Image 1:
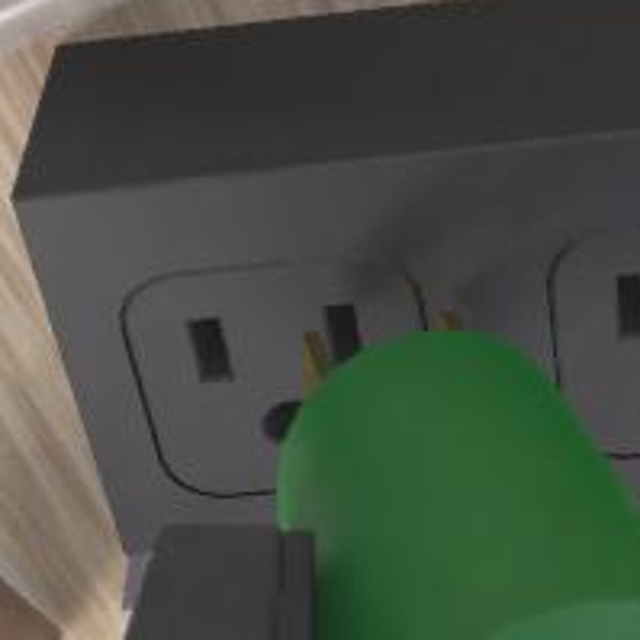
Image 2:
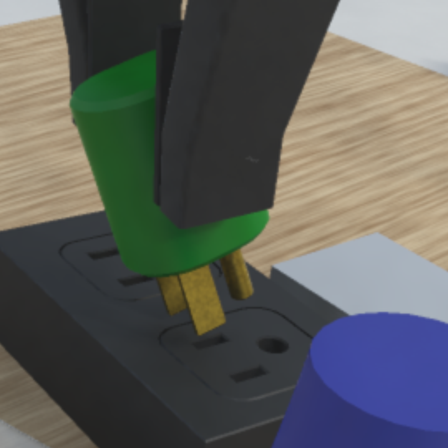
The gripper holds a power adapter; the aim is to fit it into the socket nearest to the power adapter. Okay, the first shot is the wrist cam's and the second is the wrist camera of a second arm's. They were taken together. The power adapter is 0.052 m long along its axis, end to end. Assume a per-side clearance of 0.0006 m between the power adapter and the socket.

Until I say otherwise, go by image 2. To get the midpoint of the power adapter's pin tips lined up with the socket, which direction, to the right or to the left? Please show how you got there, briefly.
Tip at (218, 308), socket at (249, 350)
Gap along the axis ≈ 5.2 mm
Pushed straight in, it lands at (215, 330)
Its miss has a component of 36.8 px to the left
Scale that way ≈ 5.0 px/mm
Offset = 36.8 / 5.0 = 7.4 mm
Answer: Right
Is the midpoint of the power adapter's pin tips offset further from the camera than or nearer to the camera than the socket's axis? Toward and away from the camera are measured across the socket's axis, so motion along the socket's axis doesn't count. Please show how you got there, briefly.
Image 2: tip at (218, 308), socket at (249, 350)
Image 1: tip at (381, 403), socket at (286, 382)
Let g be the gap along the axis, d the offset away from image 2's camera, and s the offset to the right in image 2
s ≈ -7.4 mm
In image 2 it looks 7.4 mm out along the axis: 0.85 g + 0.52 d + 0.01 s = 7.4
In image 1 it looks 8.8 mm across the axis (right is positive): 0.87 d - 0.5 s = 8.8
Solving: g = 5.2 mm, d = 5.9 mm
Answer: Further
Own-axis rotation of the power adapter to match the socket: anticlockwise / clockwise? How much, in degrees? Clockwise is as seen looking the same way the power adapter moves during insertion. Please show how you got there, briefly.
Across its tip, its midline runs from (183, 325) to (252, 290)
Matched to the socket, that would run from (186, 327) to (249, 289)
So it's rolled about 7° clockwise
Answer: 7° anticlockwise
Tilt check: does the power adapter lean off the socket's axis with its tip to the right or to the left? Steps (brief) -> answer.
Tip at (218, 308)
50 mm back along its center line: (146, 81)
If it were straight, that would be at (250, 76)
The difference has a component of 102.7 px to the left
At about 5.33 px/mm, that's 102.7 / 5.33 = 19.3 mm
Its tail end leans asin(19.3 / 50) = 23° that way, so its tip points to the right
Answer: Right
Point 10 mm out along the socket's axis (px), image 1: (281, 469)
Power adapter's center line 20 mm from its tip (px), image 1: (439, 531)
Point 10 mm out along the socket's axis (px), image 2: (256, 307)
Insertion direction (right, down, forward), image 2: [-0.09, 0.91, 0.41]
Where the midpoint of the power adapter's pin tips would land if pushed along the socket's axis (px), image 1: (380, 360)
